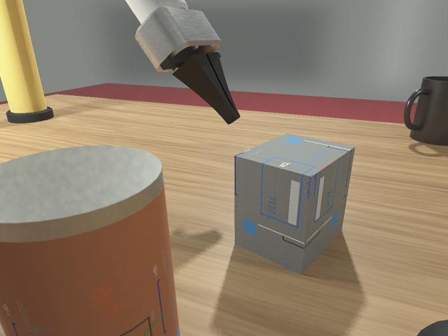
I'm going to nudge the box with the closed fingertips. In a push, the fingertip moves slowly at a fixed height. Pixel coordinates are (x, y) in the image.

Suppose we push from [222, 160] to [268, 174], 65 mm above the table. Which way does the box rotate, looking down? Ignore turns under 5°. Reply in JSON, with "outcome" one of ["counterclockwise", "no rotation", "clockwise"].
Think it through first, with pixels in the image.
In the image, it goes mostly right.
The center of mass is at [293, 196]. Projected to the push's height, it's at [295, 171].
The push's line passes below the center of mass.
Pushing right, below the center of mass, turns it counterclockwise.
Answer: {"outcome": "counterclockwise"}
